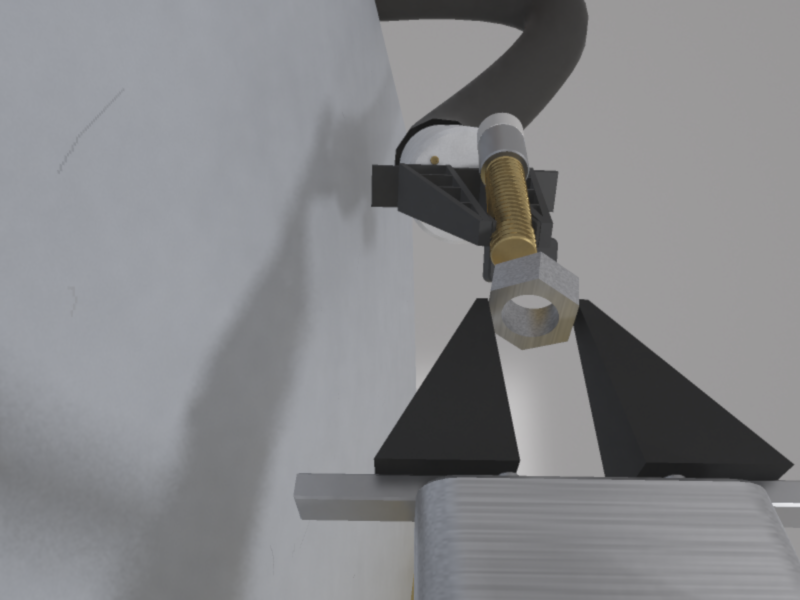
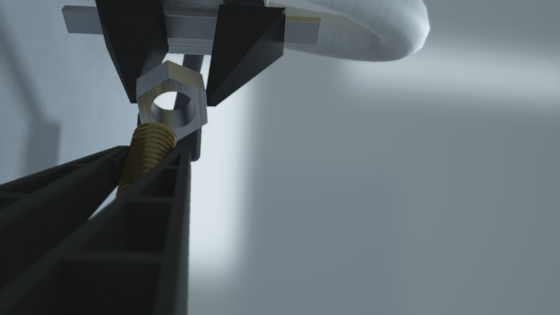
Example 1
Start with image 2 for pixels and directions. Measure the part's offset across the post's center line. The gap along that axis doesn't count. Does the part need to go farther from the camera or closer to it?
Farther from the camera, by 3.1 mm.

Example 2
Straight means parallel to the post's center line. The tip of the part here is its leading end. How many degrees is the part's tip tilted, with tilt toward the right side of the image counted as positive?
8°

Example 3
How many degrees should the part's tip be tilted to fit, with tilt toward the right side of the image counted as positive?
-8°

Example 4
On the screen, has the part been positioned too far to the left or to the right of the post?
It has been positioned too far to the right.

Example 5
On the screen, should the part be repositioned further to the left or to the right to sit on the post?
It should be repositioned further to the left.

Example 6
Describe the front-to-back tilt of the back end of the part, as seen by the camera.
Leaning away from the camera

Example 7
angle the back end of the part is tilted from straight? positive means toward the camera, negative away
-5°
